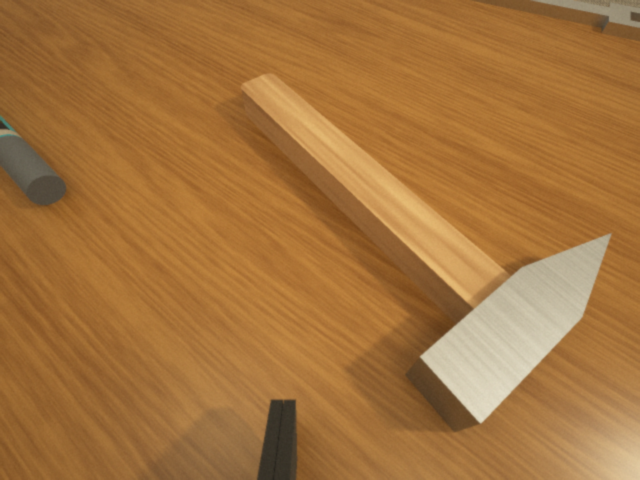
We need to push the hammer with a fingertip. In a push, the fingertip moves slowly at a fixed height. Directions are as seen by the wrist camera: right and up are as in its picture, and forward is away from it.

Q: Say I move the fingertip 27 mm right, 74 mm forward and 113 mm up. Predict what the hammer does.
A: It slides, and turns clockwise by about 15° (seen from above).
